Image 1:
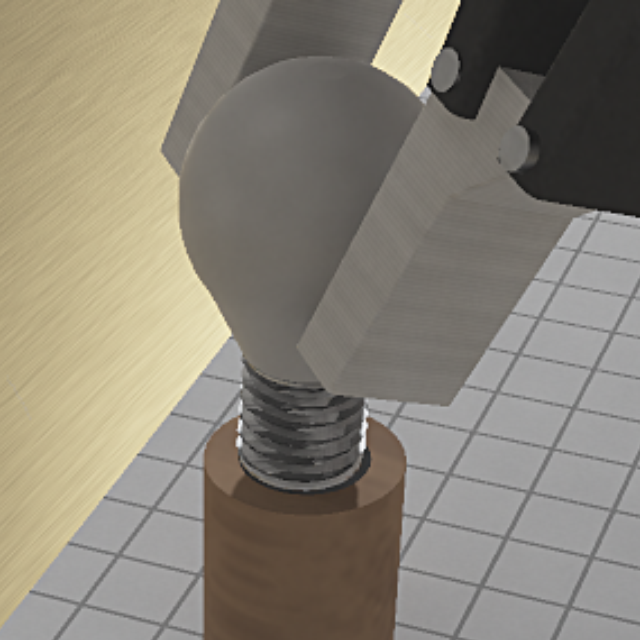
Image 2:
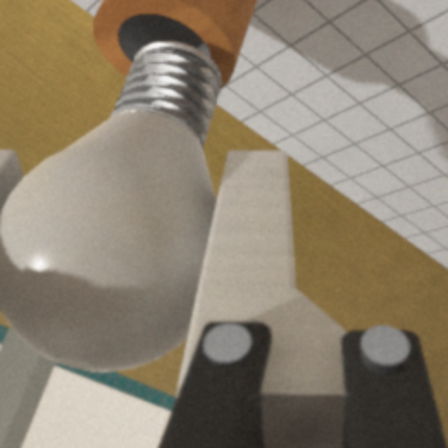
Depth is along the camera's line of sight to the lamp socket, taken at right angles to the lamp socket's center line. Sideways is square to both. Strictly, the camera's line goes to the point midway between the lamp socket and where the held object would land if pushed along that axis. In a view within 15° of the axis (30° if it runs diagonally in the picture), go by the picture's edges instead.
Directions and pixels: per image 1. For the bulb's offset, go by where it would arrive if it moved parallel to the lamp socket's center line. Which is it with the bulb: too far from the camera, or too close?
Too close to the camera, 4.1 mm.
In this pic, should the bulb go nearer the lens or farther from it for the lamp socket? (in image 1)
Farther
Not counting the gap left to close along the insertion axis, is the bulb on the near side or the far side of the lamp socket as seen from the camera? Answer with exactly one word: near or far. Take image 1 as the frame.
near
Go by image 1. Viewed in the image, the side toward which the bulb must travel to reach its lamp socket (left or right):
Right
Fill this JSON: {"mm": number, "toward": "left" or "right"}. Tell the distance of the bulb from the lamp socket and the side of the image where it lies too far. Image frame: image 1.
{"mm": 0.6, "toward": "left"}
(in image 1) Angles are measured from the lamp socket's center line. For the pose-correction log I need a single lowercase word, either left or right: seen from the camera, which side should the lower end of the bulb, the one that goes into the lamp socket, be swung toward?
right
